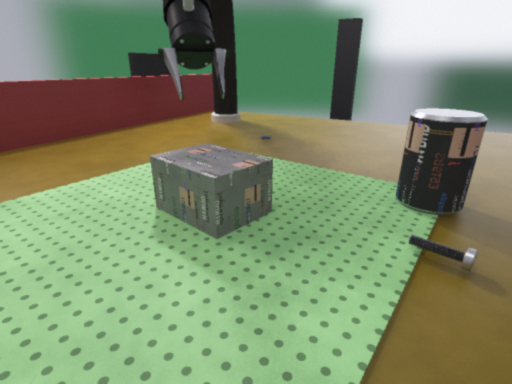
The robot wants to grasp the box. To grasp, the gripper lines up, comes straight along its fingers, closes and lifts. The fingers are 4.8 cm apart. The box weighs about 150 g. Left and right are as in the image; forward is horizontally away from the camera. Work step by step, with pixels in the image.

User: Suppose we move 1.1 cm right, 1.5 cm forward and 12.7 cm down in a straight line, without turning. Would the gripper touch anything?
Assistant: Path of the gripper's tip: (202, 96) to (216, 185)
Height above the table: 12.1 cm to -0.5 cm
After 11.9 cm, a finger hits the table at (232, 180).
Answer: Yes.
